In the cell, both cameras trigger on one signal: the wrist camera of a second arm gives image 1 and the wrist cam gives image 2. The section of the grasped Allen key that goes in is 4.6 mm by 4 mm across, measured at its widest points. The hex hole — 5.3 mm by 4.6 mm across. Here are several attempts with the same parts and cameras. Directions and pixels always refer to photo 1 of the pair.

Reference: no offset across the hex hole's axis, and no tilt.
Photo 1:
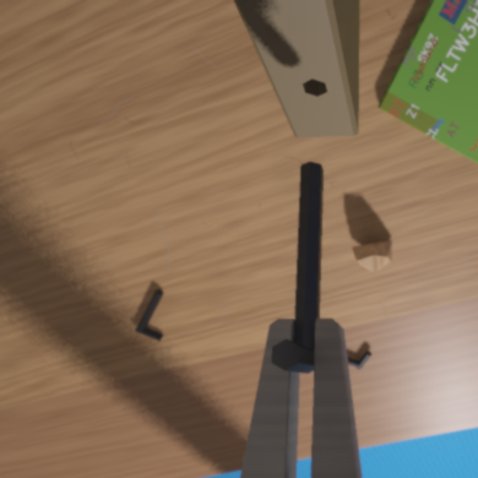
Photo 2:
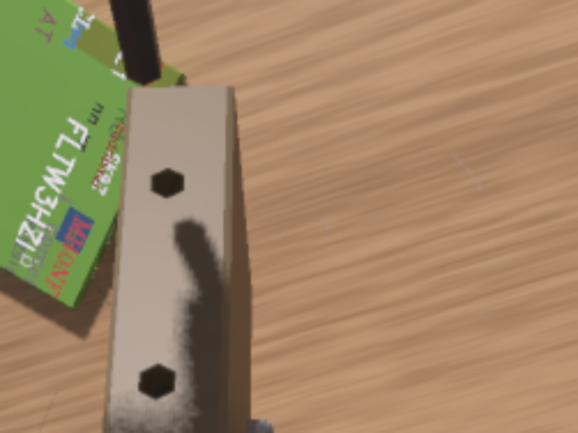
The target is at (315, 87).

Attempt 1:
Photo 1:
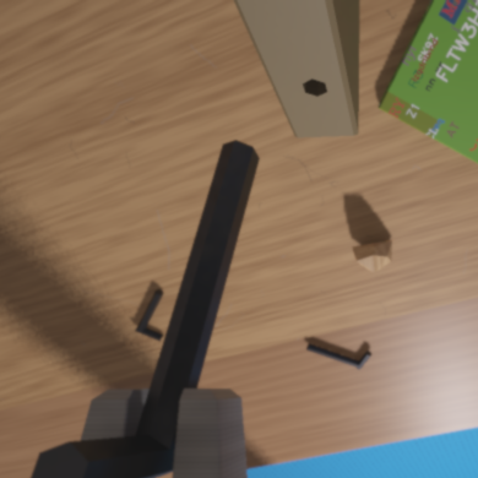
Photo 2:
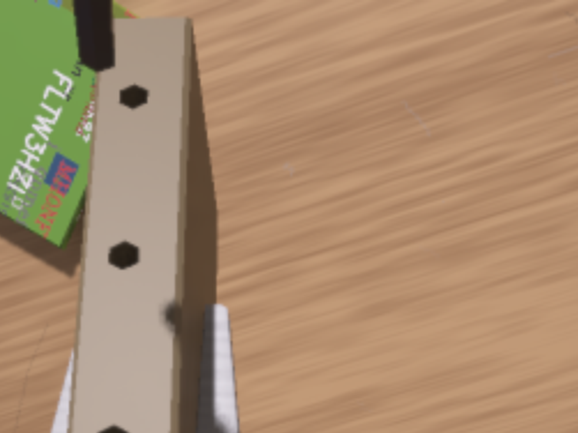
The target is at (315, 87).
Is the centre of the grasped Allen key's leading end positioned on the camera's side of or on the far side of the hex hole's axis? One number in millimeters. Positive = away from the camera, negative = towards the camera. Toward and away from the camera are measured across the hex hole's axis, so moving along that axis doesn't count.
-24.4
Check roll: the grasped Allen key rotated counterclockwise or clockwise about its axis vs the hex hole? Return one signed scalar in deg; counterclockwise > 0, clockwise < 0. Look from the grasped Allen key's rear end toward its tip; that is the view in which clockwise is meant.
0

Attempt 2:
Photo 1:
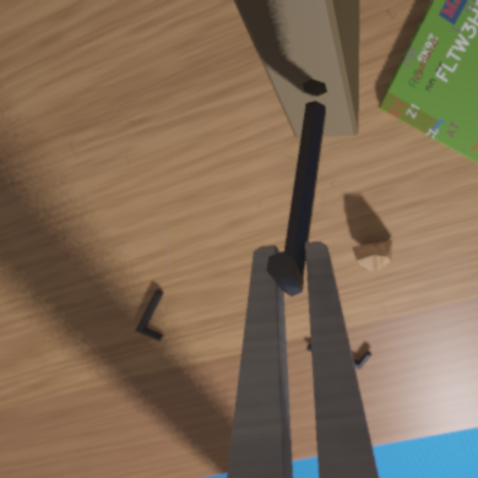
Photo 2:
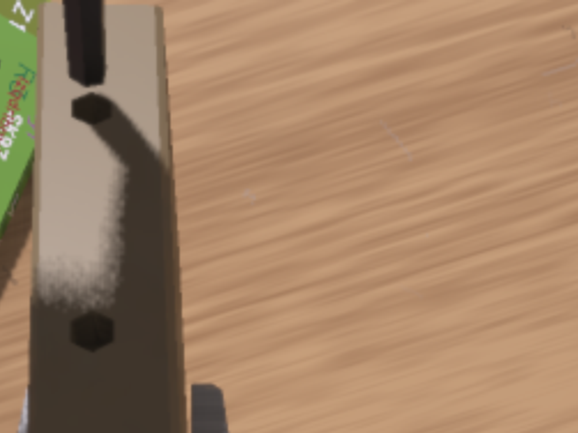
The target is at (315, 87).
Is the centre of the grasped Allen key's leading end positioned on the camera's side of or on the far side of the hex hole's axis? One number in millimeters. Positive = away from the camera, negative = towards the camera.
1.7
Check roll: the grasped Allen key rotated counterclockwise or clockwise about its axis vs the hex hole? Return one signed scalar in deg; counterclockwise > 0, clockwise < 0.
-8

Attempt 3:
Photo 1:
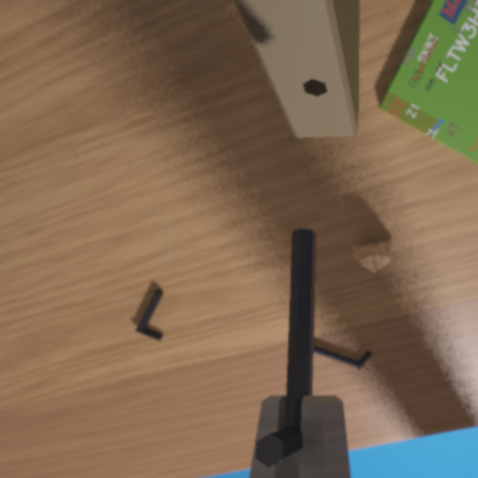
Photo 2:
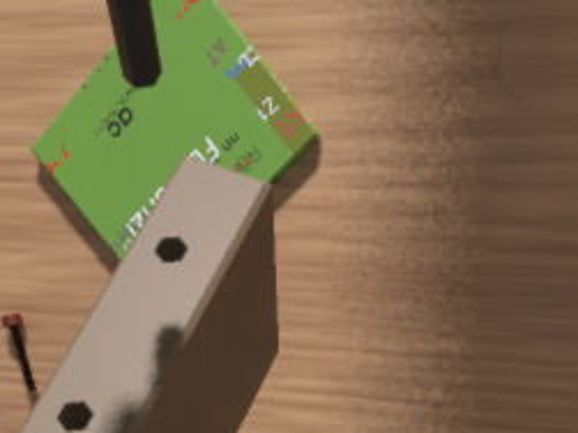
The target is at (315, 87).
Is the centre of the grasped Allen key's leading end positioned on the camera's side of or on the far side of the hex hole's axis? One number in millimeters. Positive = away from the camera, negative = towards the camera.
0.6
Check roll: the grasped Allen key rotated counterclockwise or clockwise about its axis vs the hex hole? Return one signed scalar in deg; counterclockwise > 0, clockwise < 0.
4
